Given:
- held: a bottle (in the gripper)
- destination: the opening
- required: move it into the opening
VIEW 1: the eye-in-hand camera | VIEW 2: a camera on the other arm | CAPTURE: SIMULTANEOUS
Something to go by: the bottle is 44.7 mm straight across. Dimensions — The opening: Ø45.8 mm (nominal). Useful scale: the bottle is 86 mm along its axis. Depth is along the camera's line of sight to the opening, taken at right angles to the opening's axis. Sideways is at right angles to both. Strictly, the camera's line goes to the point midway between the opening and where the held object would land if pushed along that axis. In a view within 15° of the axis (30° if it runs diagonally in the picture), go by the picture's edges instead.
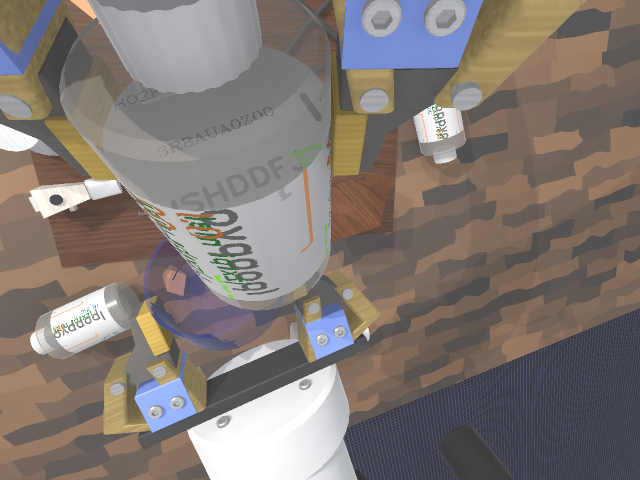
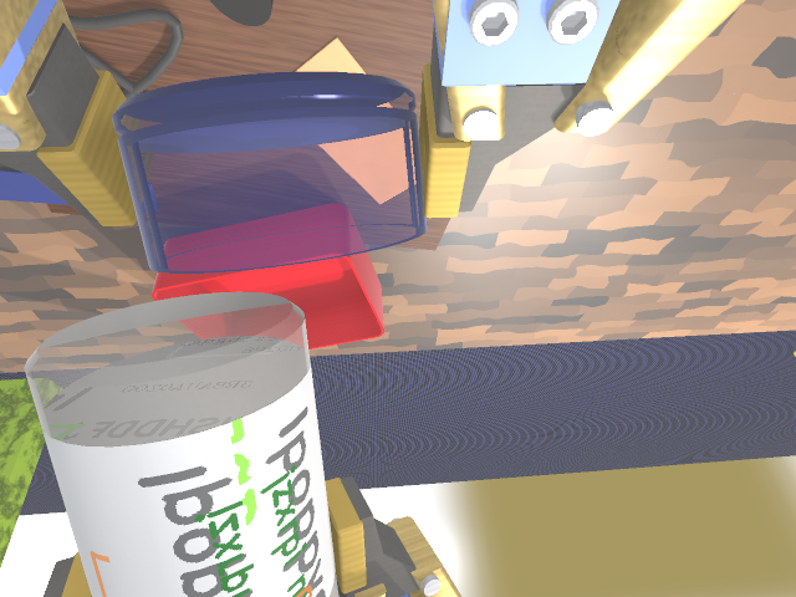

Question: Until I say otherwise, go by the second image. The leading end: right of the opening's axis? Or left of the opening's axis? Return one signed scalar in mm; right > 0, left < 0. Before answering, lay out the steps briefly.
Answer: Leading end at (177, 320), opening at (295, 243)
Gap along the axis ≈ 10.8 mm
Pushed straight in, it lands at (163, 261)
Its miss has a component of 133.4 px left
Scale that way ≈ 5.89 px/mm
Offset = 133.4 / 5.89 = 22.6 mm
=> -22.6
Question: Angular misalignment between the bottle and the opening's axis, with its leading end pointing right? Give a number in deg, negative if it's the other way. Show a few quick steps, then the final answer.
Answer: Leading end at (177, 320)
50 mm back along its center line: (223, 549)
If it were straight, that would be at (233, 548)
The difference has a component of 10.7 px left
At about 5.33 px/mm, that's 10.7 / 5.33 = 2.0 mm
Its rear end leans asin(2.0 / 50) = 2° that way, so its leading end points right
=> 2
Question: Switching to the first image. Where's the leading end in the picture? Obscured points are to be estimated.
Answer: (265, 248)
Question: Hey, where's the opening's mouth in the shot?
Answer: (209, 271)
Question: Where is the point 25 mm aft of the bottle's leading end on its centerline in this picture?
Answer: (251, 208)
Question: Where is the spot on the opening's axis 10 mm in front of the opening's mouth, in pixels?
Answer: (199, 260)
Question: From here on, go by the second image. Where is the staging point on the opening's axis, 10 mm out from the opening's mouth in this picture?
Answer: (304, 295)
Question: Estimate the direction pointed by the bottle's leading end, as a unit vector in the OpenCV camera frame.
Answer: [-0.06, -0.96, -0.26]
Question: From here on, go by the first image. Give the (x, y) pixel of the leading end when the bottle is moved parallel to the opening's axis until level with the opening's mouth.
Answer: (270, 260)
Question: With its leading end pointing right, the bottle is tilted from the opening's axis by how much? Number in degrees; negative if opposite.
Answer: -2
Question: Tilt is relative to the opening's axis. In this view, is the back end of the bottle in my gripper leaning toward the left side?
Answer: No
